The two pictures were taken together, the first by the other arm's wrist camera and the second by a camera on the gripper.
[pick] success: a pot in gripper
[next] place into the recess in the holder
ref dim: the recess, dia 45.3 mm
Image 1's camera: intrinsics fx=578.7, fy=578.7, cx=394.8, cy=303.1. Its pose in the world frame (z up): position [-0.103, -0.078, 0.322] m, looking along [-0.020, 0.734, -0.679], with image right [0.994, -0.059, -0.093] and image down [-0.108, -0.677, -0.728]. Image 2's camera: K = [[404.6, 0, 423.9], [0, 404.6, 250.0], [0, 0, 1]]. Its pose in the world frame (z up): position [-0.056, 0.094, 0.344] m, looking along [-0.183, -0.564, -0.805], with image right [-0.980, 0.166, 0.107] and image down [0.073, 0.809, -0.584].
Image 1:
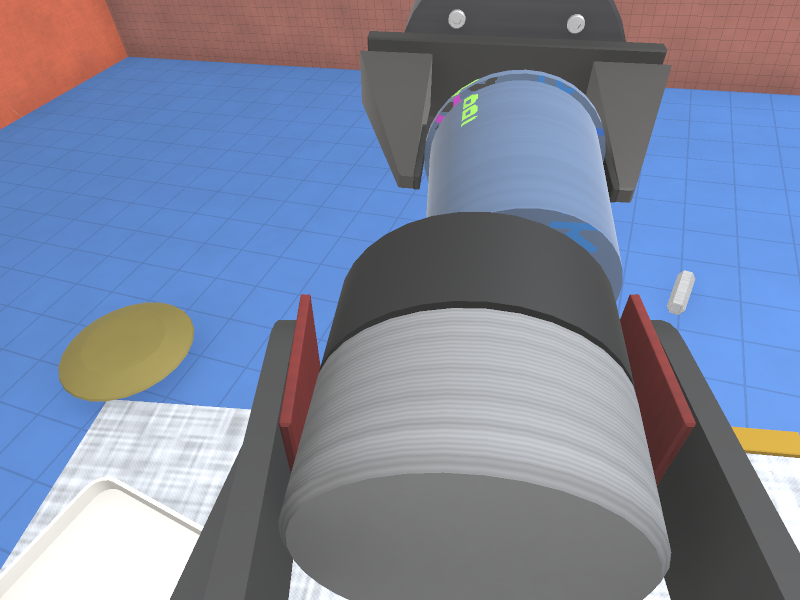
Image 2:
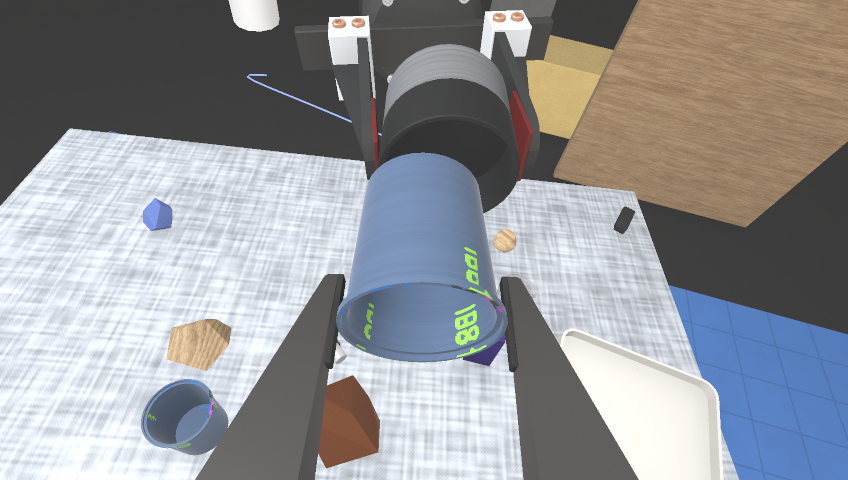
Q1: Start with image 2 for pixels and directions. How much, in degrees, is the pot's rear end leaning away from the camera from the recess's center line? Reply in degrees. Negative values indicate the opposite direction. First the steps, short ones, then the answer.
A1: If it were straight, the pot would be seen about 46° from end-on
It's seen about 45° from end-on
Its rear end leans 46 - 45 = 1° toward the camera, so its leading end points away from the camera
So: -1
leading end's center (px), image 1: (519, 287)
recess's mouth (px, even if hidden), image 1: (472, 322)
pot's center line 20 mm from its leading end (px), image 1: (516, 224)
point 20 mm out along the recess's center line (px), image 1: (475, 252)
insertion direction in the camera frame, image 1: [-0.12, 0.69, -0.71]
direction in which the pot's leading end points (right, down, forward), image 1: [-0.11, 0.71, -0.70]
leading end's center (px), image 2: (422, 198)
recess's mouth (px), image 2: (448, 176)
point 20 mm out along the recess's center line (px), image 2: (449, 219)
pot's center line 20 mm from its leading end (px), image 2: (422, 245)
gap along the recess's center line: 10.5 mm
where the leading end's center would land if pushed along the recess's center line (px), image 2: (423, 176)
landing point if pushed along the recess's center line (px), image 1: (521, 327)

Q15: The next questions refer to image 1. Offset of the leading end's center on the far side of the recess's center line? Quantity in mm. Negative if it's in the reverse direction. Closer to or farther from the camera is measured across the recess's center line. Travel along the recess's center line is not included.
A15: 1.3

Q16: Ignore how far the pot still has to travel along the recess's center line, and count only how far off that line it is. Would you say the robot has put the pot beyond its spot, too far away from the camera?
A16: Yes

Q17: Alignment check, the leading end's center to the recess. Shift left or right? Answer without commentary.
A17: left

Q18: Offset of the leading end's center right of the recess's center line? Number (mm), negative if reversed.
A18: 8.6

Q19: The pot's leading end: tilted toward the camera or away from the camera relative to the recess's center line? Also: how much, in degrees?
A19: away, 1 degree
